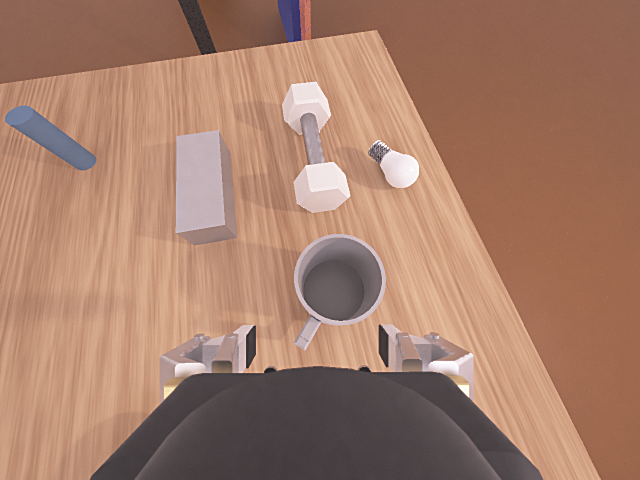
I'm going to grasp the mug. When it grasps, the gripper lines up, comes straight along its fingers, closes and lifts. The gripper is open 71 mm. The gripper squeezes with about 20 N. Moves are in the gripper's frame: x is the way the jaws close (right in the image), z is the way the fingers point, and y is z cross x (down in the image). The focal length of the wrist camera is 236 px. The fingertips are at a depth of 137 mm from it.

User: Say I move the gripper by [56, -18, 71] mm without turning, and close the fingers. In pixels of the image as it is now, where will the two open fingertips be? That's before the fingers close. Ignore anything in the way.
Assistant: [341, 284] and [421, 284]

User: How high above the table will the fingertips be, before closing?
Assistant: 88 mm

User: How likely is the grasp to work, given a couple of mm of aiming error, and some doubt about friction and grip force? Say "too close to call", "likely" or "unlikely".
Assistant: too close to call

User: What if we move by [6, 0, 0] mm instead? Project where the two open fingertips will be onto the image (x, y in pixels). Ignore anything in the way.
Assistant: [266, 339] and [389, 338]

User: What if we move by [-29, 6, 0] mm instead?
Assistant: [205, 350] and [328, 350]
